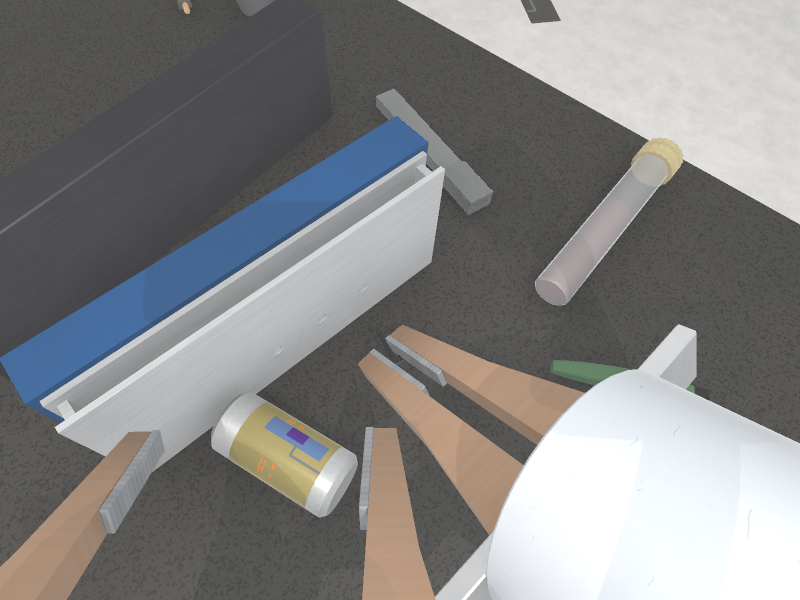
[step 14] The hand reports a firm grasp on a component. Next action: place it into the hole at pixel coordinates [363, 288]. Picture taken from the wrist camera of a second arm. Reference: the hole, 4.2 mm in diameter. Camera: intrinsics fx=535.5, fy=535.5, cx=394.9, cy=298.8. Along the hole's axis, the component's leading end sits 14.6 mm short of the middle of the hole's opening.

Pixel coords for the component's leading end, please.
x=376, y=329

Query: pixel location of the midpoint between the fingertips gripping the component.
x=382, y=349

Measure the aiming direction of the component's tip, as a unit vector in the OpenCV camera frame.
[-0.49, -0.85, 0.19]

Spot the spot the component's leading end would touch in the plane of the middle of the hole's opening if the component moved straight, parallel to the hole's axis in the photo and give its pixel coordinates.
x=352, y=304

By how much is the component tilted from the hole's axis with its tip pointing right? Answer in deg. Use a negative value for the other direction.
14

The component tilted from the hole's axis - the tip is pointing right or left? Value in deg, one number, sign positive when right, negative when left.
14

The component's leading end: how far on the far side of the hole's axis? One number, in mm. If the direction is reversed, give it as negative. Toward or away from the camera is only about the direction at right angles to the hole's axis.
4.6

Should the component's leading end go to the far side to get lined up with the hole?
no

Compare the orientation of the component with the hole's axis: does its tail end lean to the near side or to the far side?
far side

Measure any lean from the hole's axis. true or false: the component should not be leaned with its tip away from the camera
false
